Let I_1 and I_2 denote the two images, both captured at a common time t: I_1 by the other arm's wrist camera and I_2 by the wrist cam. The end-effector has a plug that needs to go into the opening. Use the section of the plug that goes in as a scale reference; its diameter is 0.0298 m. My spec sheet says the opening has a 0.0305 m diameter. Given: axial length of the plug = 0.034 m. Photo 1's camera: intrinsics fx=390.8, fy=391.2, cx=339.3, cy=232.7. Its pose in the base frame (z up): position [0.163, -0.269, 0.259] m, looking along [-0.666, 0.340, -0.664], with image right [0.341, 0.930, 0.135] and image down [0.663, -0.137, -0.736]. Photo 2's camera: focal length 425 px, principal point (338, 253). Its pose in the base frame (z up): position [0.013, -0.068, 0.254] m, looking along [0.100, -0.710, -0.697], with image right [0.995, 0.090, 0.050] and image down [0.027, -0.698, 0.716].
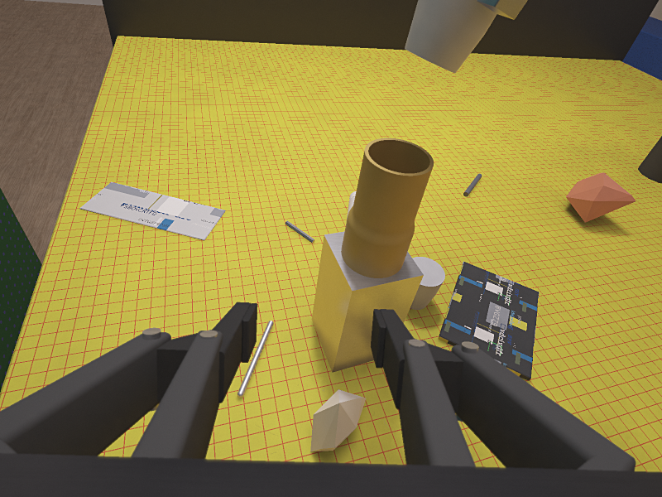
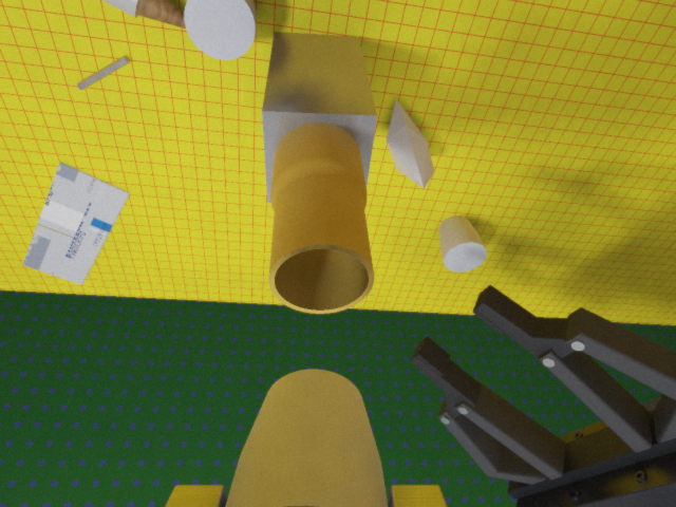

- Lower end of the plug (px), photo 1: (429, 60)
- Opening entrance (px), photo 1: (399, 155)
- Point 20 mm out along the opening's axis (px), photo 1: (409, 117)
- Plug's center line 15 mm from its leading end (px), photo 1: (448, 23)
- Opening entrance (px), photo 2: (321, 282)
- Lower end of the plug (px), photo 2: (314, 406)
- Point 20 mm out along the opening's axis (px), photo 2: (323, 334)
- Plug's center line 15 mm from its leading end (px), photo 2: (310, 461)
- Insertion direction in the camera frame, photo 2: [-0.05, -0.72, 0.70]
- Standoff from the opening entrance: 44 mm
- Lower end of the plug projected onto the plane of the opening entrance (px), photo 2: (312, 272)
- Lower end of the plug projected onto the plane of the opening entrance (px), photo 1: (404, 151)

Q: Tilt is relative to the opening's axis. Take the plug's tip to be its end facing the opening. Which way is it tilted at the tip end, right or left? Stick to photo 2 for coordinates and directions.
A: right

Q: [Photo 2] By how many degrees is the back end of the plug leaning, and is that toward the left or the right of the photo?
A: 3°, toward the left.

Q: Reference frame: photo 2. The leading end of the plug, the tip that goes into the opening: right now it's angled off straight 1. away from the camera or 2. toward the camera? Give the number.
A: 1

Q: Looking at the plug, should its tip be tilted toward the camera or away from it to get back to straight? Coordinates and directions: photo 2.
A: toward

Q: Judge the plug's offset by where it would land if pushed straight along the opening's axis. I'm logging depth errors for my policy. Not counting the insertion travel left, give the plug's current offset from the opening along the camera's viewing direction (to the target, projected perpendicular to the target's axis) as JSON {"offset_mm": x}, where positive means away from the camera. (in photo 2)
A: {"offset_mm": -5}

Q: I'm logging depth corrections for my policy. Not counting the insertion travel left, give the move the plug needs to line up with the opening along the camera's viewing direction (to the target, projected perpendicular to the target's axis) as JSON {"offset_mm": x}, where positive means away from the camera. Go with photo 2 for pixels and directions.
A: {"offset_mm": 5}
